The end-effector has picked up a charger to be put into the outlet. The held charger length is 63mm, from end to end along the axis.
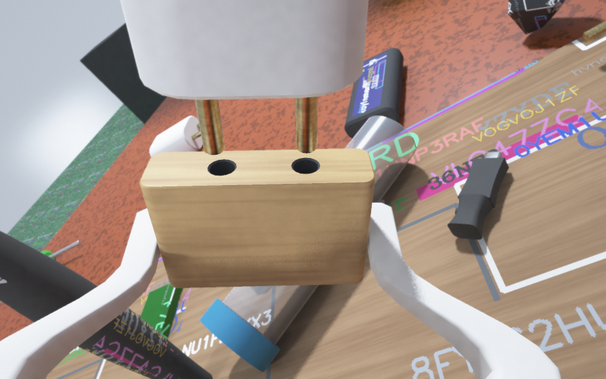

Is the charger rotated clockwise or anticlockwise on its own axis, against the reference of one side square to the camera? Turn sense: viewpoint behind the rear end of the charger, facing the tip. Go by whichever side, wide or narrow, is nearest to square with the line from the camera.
Clockwise
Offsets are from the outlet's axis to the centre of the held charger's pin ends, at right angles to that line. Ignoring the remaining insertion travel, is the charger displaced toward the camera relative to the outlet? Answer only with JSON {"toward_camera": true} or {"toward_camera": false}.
{"toward_camera": true}
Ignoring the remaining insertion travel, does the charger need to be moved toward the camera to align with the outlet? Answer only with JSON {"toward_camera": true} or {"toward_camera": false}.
{"toward_camera": false}
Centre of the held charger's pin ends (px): [260, 149]
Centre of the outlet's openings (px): [263, 166]
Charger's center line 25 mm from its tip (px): [250, 26]
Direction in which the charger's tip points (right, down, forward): [0.01, 0.79, 0.61]
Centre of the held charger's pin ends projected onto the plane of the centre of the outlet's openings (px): [263, 179]
